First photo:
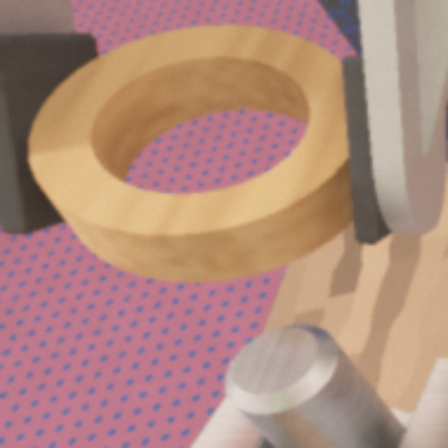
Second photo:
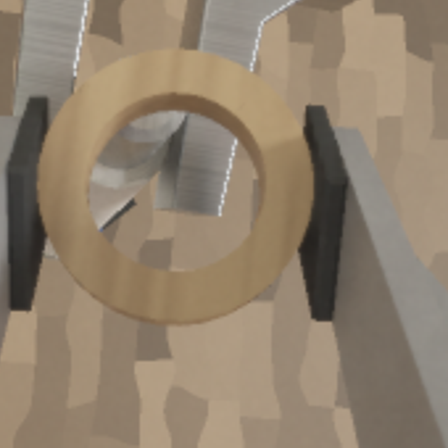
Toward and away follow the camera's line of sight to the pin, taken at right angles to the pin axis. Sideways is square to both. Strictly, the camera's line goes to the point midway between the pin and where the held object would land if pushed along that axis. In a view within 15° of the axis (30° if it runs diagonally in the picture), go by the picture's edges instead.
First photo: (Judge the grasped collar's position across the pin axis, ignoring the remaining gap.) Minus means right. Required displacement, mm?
7.7 mm
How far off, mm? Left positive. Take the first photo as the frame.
-7.7 mm
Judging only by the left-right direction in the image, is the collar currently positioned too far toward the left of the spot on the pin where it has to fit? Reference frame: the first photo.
No
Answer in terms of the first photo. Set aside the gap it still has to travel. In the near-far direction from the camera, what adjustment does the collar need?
Move it nearer the camera.
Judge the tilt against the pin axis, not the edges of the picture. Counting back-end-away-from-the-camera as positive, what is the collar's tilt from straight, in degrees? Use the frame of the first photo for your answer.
-8 degrees
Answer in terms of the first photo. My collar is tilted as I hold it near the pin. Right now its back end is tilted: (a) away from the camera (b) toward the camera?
b
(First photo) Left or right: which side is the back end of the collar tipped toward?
Right
